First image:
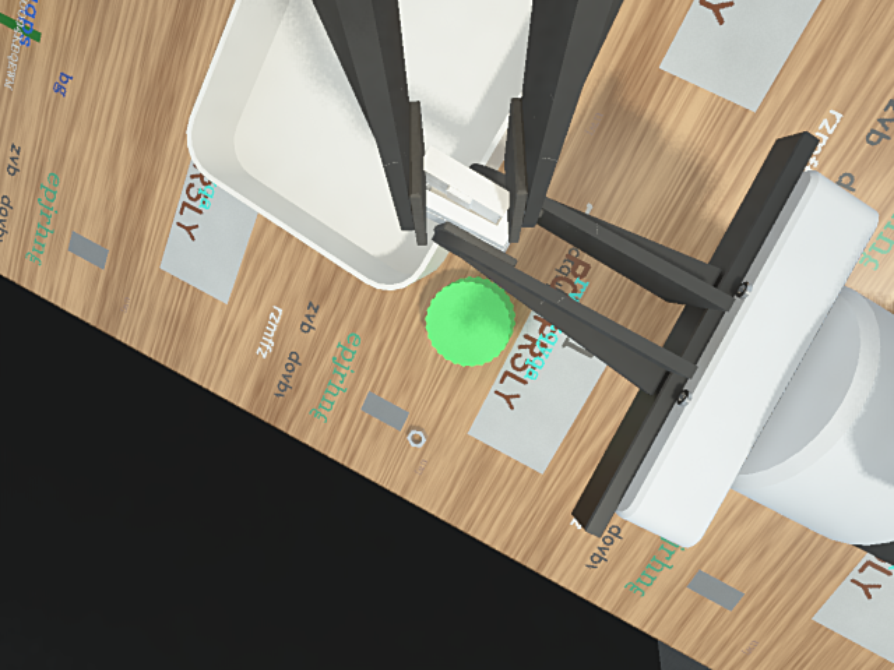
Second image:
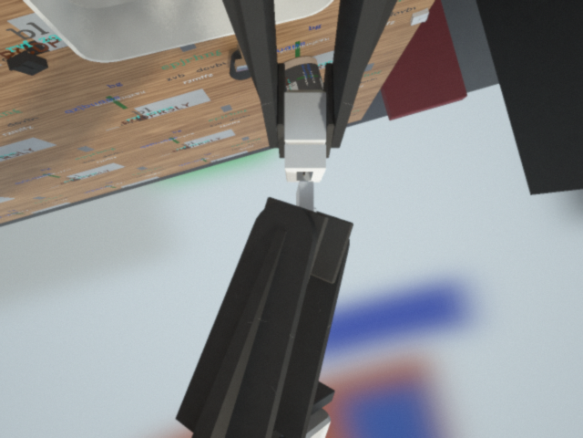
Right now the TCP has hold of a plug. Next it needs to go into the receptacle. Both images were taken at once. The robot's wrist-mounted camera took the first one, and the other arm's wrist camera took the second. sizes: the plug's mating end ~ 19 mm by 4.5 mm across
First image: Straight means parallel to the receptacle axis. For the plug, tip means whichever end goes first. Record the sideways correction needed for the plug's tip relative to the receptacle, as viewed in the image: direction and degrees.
Right, 4°
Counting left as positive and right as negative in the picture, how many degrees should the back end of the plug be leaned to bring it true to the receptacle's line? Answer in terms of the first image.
4°
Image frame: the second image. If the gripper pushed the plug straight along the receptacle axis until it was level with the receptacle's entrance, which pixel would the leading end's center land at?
(304, 176)
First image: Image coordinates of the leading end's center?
(465, 195)
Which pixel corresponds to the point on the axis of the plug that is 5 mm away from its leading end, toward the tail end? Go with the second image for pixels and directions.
(304, 202)
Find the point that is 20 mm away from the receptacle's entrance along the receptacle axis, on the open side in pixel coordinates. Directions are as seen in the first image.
(461, 177)
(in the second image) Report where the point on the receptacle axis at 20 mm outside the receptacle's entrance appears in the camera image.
(304, 238)
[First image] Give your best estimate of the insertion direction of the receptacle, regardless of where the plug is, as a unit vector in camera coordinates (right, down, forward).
[0.07, -0.02, 1.00]
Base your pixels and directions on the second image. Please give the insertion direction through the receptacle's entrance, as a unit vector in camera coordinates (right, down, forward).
[0.00, -1.00, 0.03]
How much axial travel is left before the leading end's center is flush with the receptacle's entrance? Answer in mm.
3.4 mm
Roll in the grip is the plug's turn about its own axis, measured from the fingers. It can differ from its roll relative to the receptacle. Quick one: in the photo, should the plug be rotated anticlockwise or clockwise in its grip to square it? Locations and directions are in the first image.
It should be rotated anticlockwise in its grip.
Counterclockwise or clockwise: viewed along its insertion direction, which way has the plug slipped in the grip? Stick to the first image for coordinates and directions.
It has slipped clockwise in the grip.
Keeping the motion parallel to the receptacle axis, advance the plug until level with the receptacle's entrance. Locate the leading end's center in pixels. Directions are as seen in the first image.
(466, 198)
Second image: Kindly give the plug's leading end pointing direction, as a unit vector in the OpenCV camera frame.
[0.00, -0.99, 0.11]
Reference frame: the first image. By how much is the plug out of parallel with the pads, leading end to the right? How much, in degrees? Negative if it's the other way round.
0
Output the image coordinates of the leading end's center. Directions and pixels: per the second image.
(304, 186)
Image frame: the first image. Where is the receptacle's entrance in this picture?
(466, 198)
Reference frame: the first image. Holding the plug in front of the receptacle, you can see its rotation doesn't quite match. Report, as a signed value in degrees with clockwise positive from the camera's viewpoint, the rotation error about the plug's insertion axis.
+3 degrees
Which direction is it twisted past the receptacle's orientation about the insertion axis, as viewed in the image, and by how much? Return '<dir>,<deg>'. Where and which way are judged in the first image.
clockwise,3
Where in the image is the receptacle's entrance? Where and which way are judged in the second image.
(304, 176)
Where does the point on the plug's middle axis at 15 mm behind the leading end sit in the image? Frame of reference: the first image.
(466, 182)
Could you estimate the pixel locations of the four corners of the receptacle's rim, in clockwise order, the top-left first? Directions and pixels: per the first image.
(435, 170), (507, 207), (497, 226), (425, 189)
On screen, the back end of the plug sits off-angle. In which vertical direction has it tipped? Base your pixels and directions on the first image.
Down
